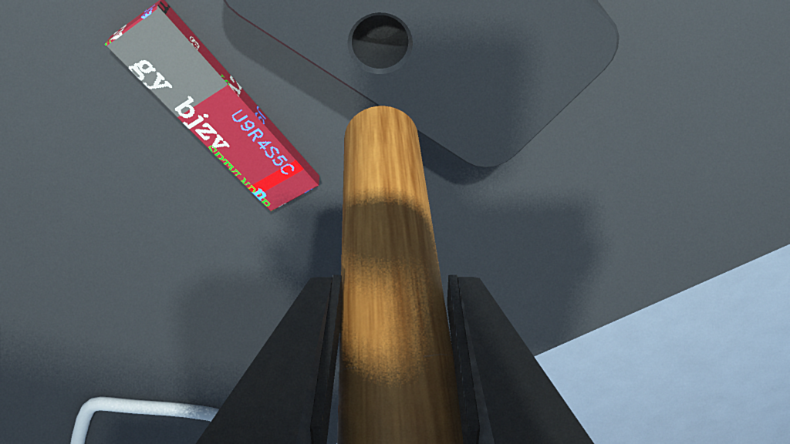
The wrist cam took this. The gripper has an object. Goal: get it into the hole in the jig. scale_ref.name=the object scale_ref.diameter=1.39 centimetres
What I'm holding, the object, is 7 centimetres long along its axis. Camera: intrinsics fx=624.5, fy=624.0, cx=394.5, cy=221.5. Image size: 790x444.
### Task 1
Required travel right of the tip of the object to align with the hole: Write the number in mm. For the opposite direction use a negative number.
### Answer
0.7
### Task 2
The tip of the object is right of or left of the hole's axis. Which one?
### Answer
left
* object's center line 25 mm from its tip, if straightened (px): (384, 225)
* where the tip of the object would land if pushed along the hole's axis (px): (376, 8)
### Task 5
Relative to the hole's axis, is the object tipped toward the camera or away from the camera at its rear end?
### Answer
toward
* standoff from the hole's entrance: 63.8 mm
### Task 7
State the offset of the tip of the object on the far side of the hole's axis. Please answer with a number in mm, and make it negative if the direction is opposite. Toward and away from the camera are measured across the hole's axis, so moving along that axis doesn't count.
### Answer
-10.1
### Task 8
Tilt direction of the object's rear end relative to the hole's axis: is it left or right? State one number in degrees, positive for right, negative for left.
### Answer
0.9
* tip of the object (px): (381, 139)
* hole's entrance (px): (380, 44)
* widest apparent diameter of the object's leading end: 74 px
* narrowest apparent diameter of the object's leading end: 64 px
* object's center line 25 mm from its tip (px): (386, 220)
